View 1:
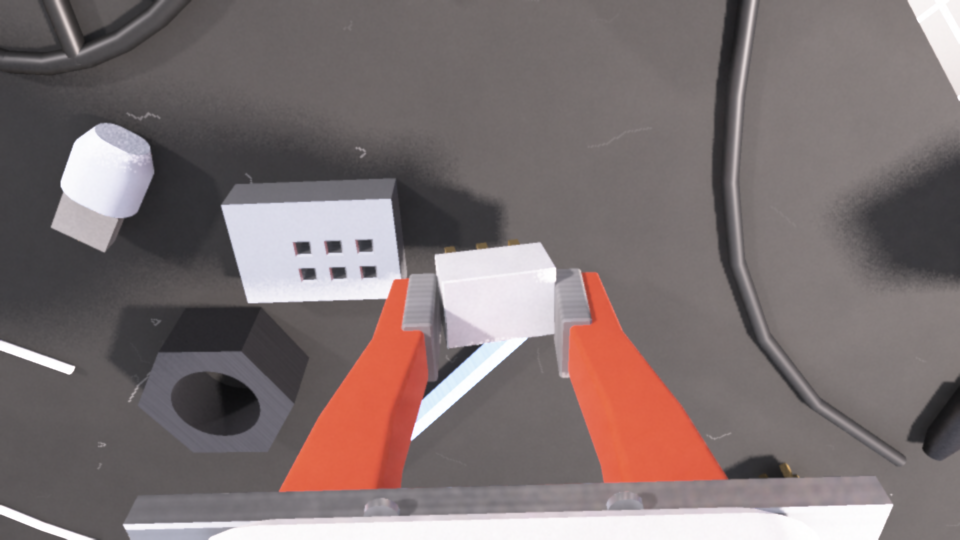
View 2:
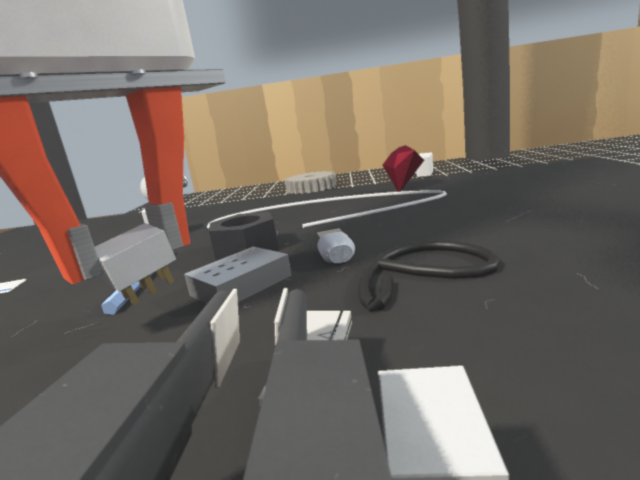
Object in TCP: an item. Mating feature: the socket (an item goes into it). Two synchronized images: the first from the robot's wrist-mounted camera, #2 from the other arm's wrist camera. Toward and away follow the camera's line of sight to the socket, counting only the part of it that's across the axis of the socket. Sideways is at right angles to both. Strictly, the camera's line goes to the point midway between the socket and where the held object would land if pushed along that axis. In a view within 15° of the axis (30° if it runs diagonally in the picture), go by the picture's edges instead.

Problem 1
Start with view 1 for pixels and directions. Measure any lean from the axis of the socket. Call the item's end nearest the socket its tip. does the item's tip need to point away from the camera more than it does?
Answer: no

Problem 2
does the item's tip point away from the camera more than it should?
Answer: yes

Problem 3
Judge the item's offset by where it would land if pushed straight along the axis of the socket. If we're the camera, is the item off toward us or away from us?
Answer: toward us

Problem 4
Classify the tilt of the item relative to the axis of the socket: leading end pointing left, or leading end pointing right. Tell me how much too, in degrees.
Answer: 8° left

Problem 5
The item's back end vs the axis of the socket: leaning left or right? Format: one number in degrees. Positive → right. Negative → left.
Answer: 8

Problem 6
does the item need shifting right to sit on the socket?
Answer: no

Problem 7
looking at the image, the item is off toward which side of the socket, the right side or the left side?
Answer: the right side

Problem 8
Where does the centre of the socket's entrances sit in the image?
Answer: (336, 261)

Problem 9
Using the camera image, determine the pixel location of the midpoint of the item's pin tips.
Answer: (482, 261)

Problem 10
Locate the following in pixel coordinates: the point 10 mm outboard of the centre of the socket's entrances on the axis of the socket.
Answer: (329, 282)

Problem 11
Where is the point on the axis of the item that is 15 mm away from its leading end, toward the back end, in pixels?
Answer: (493, 289)

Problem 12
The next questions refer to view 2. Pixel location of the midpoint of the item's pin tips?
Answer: (149, 289)

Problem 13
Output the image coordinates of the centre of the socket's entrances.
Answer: (225, 266)

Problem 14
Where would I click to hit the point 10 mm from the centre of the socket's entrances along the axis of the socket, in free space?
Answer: (221, 247)

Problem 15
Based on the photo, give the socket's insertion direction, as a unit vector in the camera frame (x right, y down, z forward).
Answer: [0.14, 0.94, 0.30]

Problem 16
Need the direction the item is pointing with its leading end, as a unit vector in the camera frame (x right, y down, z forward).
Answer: [0.18, 0.86, 0.47]

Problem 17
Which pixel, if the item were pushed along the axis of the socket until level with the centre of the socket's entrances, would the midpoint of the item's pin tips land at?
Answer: (151, 297)

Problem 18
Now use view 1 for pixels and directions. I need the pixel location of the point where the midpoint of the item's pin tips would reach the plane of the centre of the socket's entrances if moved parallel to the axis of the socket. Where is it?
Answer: (482, 253)

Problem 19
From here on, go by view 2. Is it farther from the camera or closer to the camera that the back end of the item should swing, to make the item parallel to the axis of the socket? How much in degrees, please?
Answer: 9° farther
